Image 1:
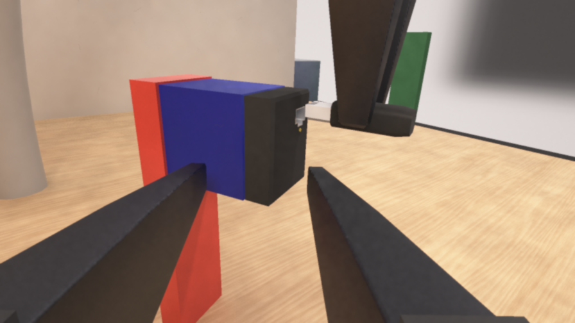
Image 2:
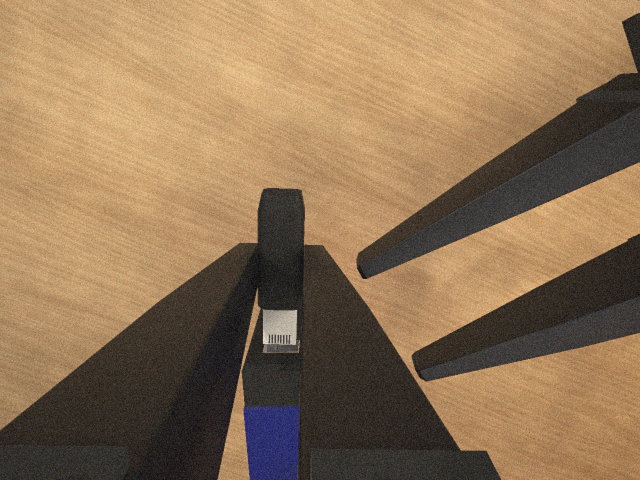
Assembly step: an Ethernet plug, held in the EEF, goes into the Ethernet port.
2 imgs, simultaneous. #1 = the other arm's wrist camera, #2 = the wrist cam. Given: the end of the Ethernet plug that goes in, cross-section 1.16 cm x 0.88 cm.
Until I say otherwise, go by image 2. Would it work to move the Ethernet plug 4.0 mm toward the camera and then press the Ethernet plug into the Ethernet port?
No. That move goes the wrong way. Tilt the Ethernet plug's rear end 3° left, pivoting on its leading end. Move the Ethernet plug 4.0 mm away from the camera. Then guide it straight in.
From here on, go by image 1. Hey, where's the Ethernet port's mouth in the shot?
(300, 114)
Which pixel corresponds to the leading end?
(309, 108)
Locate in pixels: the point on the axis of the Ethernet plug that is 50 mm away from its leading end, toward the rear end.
(404, 122)
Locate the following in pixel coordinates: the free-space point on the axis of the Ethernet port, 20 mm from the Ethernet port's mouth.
(334, 119)
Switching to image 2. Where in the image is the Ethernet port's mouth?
(281, 346)
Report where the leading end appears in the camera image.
(279, 339)
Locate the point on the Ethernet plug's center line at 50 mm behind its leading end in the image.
(281, 203)
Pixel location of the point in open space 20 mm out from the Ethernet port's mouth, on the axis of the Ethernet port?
(279, 297)
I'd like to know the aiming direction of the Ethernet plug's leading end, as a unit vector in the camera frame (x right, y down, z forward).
[-0.04, 0.95, 0.31]
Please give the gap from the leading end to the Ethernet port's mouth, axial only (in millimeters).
5.3 mm
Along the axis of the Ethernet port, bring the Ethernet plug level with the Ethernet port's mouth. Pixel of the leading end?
(280, 352)
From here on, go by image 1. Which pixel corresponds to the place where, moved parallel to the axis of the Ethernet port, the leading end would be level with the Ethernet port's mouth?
(301, 107)
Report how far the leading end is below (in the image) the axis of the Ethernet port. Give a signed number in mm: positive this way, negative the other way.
-4.0
